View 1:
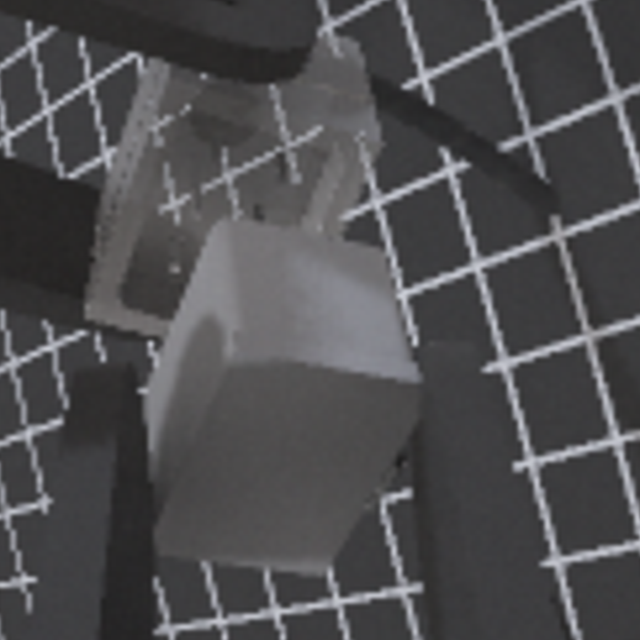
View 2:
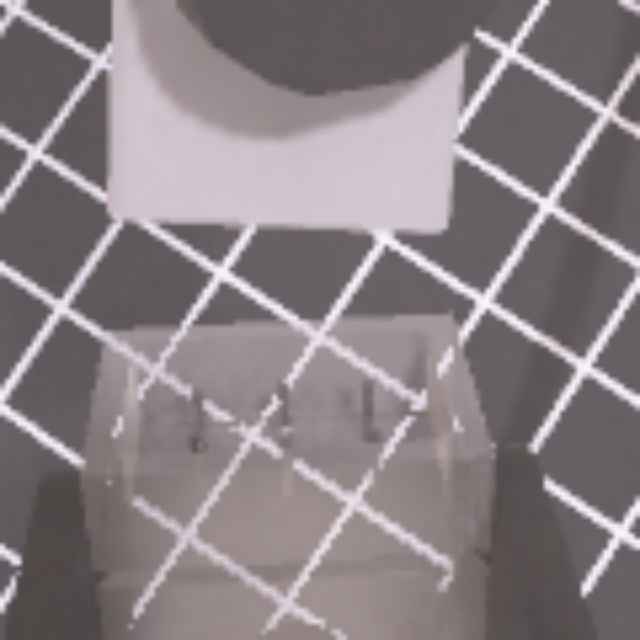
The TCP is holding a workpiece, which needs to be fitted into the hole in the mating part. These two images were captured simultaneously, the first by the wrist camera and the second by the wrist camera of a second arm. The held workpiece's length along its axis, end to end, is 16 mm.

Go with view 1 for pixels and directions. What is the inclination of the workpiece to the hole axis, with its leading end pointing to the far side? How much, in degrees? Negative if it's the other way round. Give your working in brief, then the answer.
If it were straight, the workpiece would be seen about 35° from end-on
It's seen about 43° from end-on
Its rear end leans 43 - 35 = 8° to the far side, so its leading end points to the near side
Final answer: -8
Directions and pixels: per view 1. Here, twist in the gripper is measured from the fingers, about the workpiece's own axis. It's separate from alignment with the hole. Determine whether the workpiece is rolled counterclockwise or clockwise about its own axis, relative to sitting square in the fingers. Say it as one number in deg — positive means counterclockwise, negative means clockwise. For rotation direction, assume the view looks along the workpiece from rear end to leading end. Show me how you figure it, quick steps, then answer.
Across its leading end, its midline runs from (176,310) to (343,341)
Square in the fingers, that would run from (173,335) to (349,317)
So it's rolled about 22° clockwise
Final answer: -22
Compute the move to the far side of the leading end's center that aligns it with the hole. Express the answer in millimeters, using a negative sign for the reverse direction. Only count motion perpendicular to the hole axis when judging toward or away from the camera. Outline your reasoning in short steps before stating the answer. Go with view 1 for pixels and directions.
View 1: leading end at (261,326), hole at (227,233)
View 2: leading end at (275,195), hole at (283,388)
Let g be the gap along the axis, d the offset away from view 1's camera, and s the offset to the right in view 1
s ≈ 2.6 mm
In view 1 it looks 7.6 mm out along the axis: 0.52 g + 0.85 d - 0.02 s = 7.6
In view 2 it looks 12.6 mm out along the axis: 0.86 g + 0.18 d + 0.47 s = 12.6
Solving: g = 13.0 mm, d = 1.0 mm
Final answer: -1.0
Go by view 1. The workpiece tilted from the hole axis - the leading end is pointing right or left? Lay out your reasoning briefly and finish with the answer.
Leading end at (261,326)
10 mm back along its center line: (274,414)
If it were straight, that would be at (265,401)
The difference has a component of 8.5 px right
At about 13.17 px/mm, that's 8.5 / 13.17 = 0.6 mm
Its rear end leans asin(0.6 / 10) = 3° that way, so its leading end points left
Final answer: Left
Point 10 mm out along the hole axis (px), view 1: (228,296)
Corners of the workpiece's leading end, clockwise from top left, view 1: (217,210), (391,247), (300,425), (140,398)
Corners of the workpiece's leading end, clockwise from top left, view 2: (122,160), (419,173), (451,236), (105,222)
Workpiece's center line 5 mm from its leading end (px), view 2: (279,120)
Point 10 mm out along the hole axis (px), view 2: (276,254)
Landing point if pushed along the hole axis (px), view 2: (283,367)
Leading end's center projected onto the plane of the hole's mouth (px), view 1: (257,243)
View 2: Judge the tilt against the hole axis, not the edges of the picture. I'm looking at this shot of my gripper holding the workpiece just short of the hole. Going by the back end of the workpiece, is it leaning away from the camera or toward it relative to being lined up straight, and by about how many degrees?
Away from the camera, 6°
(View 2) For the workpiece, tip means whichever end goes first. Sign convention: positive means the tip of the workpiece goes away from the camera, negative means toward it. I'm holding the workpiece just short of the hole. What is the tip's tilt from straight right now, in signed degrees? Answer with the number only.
-6
